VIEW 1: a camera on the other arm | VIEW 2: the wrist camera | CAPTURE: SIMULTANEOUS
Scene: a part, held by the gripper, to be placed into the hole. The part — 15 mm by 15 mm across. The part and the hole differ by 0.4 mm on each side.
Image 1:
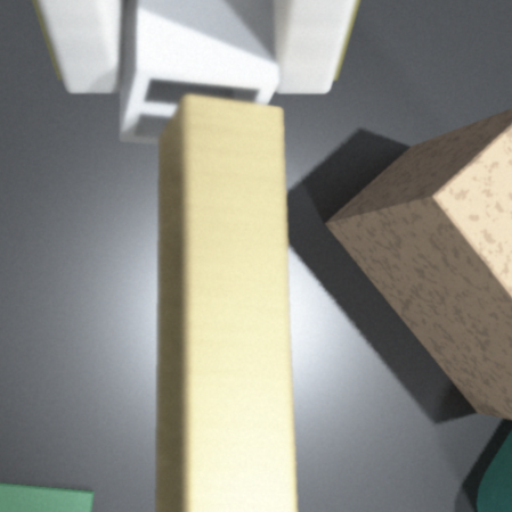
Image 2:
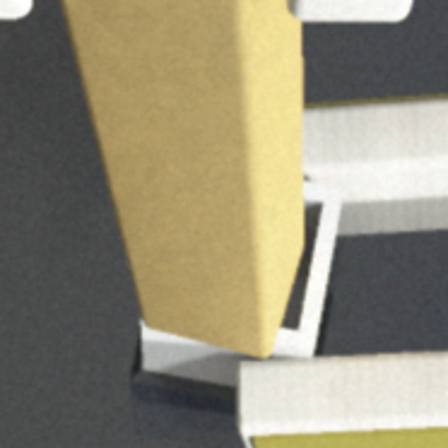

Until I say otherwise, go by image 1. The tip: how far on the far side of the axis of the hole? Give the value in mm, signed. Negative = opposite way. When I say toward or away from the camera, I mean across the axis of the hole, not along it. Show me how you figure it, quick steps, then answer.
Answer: Image 1: tip at (218, 125), hole at (194, 113)
Image 2: tip at (223, 281), hole at (243, 253)
Let g be the gap along the axis, d the offset away from image 1's camera, and s the offset to the right in image 1
s ≈ 3.5 mm
In image 1 it looks 1.8 mm out along the axis: 0.85 g + 0.53 d - 0.01 s = 1.8
In image 2 it looks -1.9 mm across the axis (right is positive): -0.99 d + 0.13 s = -1.9
Solving: g = 0.7 mm, d = 2.4 mm
=> 2.4
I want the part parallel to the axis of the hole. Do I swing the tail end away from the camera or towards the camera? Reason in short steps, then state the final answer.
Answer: Tip at (218, 125)
50 mm back along its center line: (223, 467)
If it were straight, that would be at (228, 463)
The difference has a component of 5.0 px away from the camera
At about 1.53 px/mm, that's 5.0 / 1.53 = 3.3 mm
Its tail end leans asin(3.3 / 50) = 4° that way, so its tip points towards the camera
=> towards
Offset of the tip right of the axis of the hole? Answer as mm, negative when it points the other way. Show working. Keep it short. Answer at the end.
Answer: Tip at (218, 125), hole at (194, 113)
Gap along the axis ≈ 0.7 mm
Pushed straight in, it lands at (218, 121)
Its miss has a component of 23.8 px right
Scale that way ≈ 6.84 px/mm
Offset = 23.8 / 6.84 = 3.5 mm
=> 3.5
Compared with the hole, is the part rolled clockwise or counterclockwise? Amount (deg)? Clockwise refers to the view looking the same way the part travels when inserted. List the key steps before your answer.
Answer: Across its tip, its midline runs from (169, 118) to (266, 131)
Matched to the hole, that would run from (168, 120) to (268, 129)
So it's rolled about 5° clockwise
=> clockwise, 5 degrees
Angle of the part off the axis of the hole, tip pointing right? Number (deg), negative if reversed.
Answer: 1
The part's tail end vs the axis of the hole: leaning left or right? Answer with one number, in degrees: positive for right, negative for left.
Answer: -1
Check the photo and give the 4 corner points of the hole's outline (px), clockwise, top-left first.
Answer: (149, 77), (261, 88), (234, 144), (133, 135)
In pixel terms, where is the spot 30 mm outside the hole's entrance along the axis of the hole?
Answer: (198, 306)
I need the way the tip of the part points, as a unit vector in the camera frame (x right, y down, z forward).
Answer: [0.00, -0.95, 0.31]
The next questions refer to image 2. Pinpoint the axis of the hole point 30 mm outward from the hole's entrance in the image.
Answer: (253, 155)
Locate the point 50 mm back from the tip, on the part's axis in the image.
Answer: (200, 101)
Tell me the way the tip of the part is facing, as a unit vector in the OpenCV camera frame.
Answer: [0.11, 0.26, 0.96]
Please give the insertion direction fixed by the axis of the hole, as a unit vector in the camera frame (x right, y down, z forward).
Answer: [0.05, 0.25, 0.97]
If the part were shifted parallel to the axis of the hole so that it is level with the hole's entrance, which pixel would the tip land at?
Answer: (223, 283)
